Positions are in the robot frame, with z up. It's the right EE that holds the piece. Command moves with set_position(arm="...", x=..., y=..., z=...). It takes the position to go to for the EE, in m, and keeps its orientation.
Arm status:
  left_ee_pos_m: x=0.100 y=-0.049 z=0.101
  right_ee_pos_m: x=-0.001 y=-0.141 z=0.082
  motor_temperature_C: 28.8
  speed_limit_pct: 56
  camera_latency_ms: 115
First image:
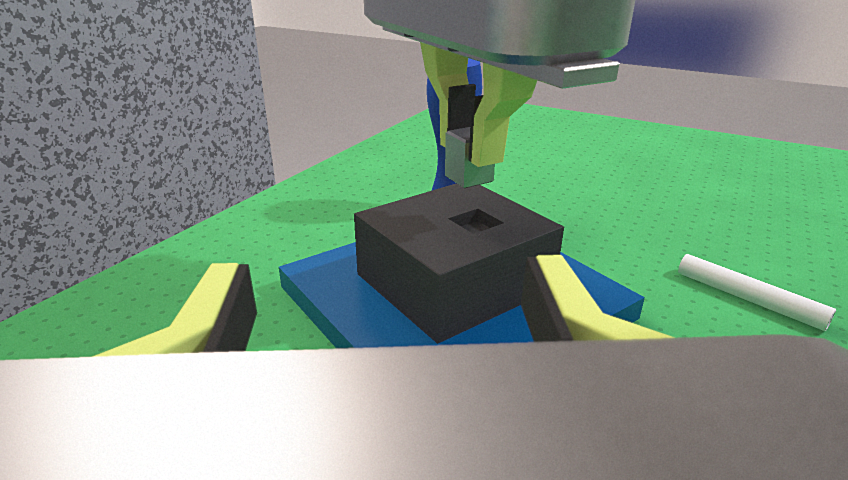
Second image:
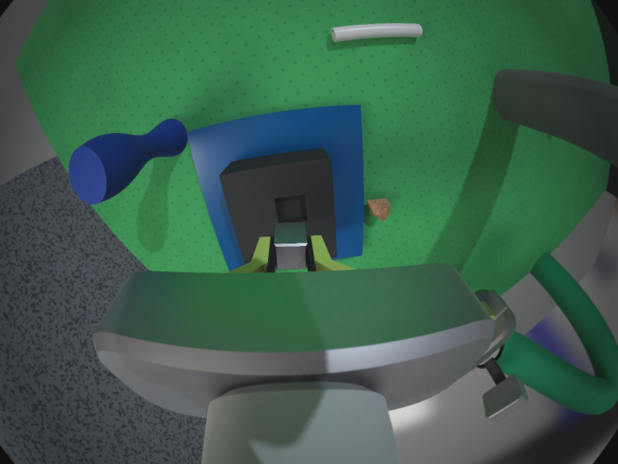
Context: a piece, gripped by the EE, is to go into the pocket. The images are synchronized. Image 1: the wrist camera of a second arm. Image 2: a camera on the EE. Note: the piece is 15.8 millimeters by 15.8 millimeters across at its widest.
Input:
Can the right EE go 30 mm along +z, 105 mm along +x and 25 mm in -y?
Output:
set_position(arm="right", x=0.104, y=-0.166, z=0.112)
